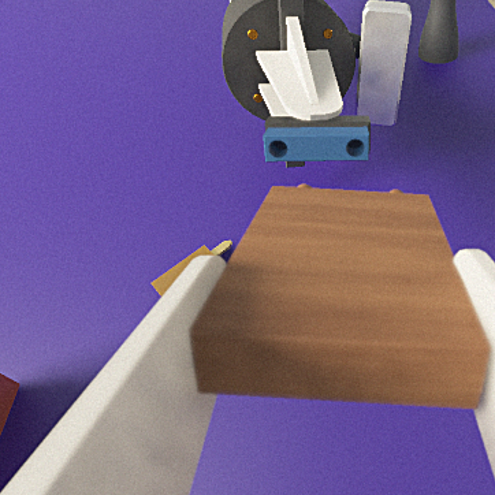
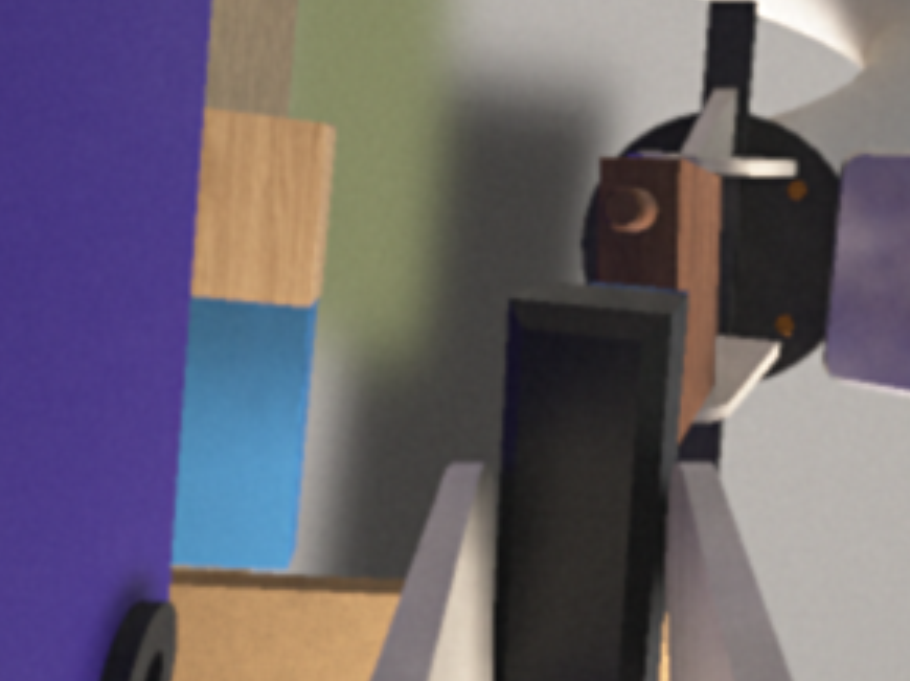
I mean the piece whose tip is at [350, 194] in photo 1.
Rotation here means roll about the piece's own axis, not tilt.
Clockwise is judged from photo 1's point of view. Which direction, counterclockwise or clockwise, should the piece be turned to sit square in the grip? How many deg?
counterclockwise, 3°
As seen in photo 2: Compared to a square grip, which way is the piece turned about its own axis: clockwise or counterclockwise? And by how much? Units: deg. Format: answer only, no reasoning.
counterclockwise, 3°
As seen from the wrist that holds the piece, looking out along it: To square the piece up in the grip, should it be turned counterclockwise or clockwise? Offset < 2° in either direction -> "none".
counterclockwise
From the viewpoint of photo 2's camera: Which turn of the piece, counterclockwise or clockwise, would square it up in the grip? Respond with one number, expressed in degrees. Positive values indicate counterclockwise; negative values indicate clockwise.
-3
